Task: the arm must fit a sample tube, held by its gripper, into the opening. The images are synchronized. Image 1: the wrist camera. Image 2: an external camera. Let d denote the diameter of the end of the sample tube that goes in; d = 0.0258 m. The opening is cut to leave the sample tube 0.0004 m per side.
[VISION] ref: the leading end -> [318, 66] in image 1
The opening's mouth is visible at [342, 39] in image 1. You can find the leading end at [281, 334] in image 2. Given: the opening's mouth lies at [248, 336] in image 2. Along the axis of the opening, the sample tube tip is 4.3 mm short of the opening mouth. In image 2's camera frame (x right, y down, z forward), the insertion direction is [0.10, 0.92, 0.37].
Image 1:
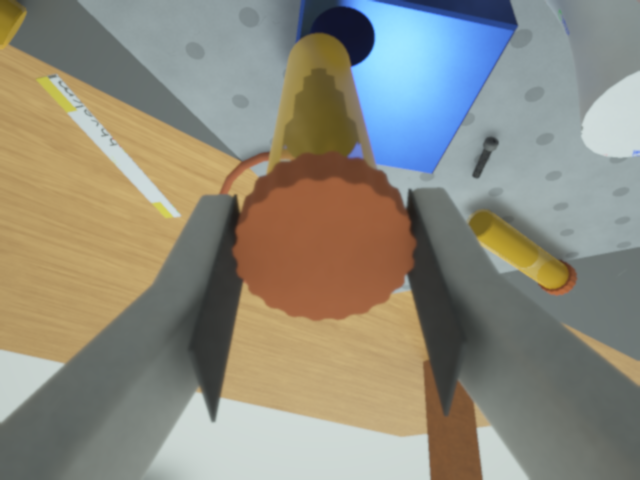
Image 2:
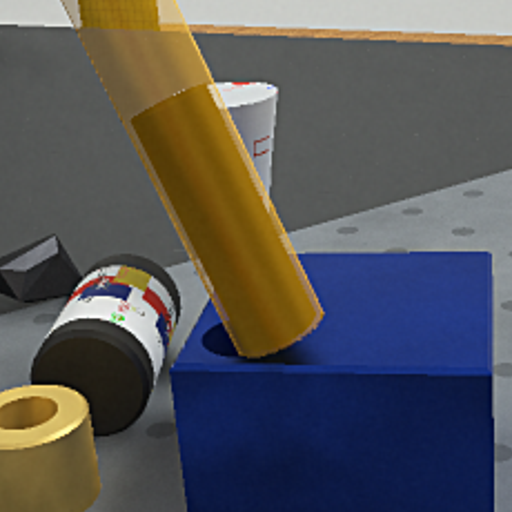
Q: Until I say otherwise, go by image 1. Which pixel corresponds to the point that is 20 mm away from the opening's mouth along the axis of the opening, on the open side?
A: [340, 70]
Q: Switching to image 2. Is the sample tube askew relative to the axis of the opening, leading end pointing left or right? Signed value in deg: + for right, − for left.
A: 19.9
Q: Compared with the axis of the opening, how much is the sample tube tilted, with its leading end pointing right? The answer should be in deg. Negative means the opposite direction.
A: 19.9
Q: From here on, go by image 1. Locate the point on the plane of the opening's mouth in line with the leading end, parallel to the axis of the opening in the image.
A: [319, 60]
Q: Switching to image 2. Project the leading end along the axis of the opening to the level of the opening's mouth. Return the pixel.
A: [283, 348]
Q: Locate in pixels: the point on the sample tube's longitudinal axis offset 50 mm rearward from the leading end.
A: [201, 171]
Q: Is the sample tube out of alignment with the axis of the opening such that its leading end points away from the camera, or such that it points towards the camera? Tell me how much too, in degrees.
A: Towards, 5.9 deg
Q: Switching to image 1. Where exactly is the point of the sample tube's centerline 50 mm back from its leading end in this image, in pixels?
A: [319, 108]
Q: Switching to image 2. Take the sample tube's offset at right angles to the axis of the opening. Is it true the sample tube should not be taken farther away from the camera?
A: No
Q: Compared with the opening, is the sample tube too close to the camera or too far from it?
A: Too close
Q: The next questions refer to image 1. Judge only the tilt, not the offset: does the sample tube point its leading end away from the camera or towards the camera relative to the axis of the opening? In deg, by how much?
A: Away, 20.6 deg
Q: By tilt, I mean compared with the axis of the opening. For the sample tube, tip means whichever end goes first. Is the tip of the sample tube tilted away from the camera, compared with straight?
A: Yes
